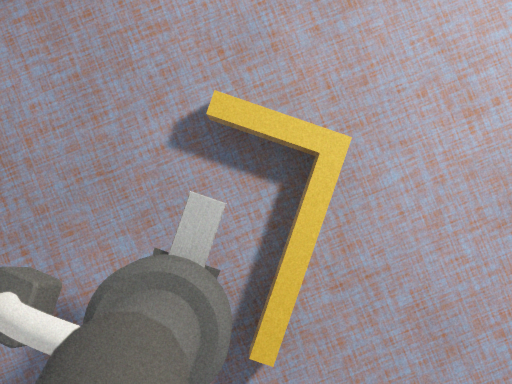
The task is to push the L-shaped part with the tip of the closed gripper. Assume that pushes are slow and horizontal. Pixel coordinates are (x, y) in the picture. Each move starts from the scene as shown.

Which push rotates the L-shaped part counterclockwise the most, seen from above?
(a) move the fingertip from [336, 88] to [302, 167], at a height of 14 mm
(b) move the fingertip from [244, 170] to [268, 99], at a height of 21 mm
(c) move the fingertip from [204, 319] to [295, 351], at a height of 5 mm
(c)

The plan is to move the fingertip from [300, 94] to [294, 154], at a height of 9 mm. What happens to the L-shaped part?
It slides along with almost no turn.

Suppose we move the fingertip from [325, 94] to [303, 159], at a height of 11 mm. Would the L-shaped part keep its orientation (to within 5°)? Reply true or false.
true

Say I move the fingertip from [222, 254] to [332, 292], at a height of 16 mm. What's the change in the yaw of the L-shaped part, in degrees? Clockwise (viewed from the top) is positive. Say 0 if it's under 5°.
-29

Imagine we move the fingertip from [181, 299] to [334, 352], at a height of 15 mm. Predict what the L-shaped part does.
It slides, and turns counterclockwise by about 30° (seen from above).

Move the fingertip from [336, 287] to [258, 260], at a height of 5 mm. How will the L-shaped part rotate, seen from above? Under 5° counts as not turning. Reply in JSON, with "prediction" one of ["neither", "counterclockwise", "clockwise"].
{"prediction": "clockwise"}

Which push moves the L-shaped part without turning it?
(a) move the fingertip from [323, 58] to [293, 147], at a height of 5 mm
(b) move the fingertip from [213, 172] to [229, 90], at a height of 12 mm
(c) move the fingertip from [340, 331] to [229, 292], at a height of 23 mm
(a)

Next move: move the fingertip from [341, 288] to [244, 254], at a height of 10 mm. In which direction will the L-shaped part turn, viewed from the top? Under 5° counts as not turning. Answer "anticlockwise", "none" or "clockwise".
clockwise

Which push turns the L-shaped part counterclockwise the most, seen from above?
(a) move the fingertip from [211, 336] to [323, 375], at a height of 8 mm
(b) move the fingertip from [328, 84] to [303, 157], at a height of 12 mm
(a)
